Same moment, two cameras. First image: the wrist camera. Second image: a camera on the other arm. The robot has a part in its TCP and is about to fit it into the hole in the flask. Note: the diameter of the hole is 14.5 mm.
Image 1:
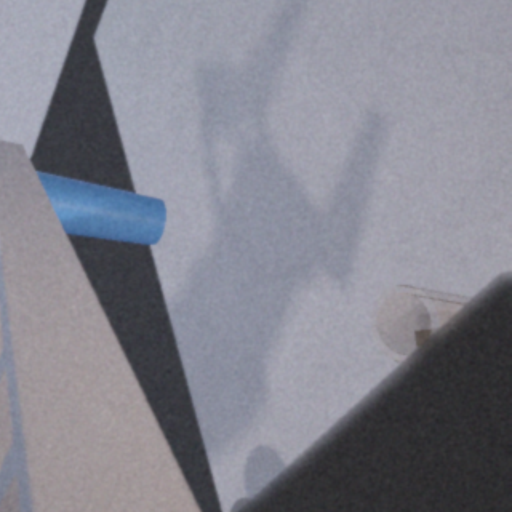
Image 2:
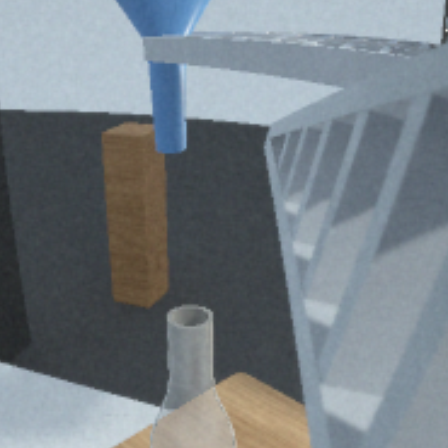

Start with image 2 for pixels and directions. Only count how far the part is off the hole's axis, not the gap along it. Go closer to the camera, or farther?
Closer.
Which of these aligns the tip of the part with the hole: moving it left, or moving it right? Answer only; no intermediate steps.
Right
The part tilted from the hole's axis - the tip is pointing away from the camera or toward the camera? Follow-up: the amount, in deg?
1° away
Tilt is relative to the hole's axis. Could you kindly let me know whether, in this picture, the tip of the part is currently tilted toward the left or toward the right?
The tip is tilted toward the right.
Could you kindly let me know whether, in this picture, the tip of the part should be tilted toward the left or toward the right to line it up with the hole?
The tip should be tilted toward the left.
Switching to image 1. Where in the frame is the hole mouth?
[402, 323]
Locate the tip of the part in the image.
[155, 221]
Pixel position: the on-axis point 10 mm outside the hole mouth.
[365, 316]
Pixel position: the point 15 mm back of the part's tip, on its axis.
[92, 210]
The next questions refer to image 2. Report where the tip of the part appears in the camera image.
[171, 149]
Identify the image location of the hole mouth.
[190, 316]
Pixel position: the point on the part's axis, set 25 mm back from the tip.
[167, 82]
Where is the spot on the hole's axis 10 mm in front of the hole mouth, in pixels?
[189, 293]
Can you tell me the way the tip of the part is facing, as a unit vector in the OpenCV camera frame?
[0.02, 0.80, 0.60]
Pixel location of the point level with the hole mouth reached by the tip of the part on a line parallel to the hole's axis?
[174, 302]
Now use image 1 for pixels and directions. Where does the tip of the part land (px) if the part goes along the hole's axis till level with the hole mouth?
[401, 267]
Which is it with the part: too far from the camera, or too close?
Too far from the camera, 2.1 mm.
